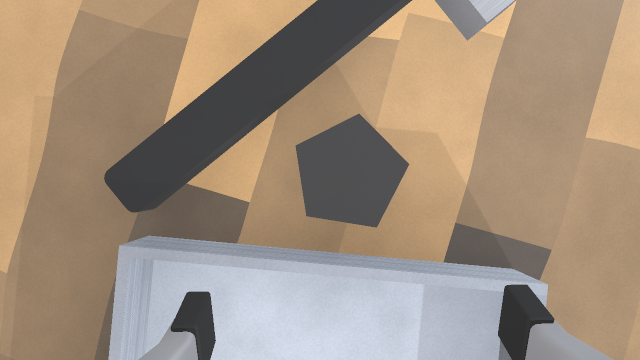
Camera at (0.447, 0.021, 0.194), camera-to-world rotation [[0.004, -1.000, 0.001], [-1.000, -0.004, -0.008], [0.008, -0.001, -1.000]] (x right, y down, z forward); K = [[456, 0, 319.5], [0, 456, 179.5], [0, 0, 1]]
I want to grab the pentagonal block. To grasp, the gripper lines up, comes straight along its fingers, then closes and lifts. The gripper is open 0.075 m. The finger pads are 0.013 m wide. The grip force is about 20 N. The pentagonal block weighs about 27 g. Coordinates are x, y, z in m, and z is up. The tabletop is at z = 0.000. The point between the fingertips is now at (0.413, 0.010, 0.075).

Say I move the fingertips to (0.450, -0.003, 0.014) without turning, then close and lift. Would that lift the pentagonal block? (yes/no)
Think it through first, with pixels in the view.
Open fingertips: (282, 176) and (473, 172)
Their height above the table: 0.014 m
Way in: clear.
The fingers overlap it by 0.014 m from their tips.
Width at the pads: 0.040 m
Once gripped, the pads press on it head-on.
Weight: about 27 g
Center of mass: (347, 173)
The pads can hold that.
Answer: yes

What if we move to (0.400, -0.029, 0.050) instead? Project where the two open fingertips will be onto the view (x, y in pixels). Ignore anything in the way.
(357, 335) and (594, 330)

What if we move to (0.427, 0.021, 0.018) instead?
(217, 236) and (412, 232)

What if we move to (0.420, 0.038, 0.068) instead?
(117, 284) and (391, 278)
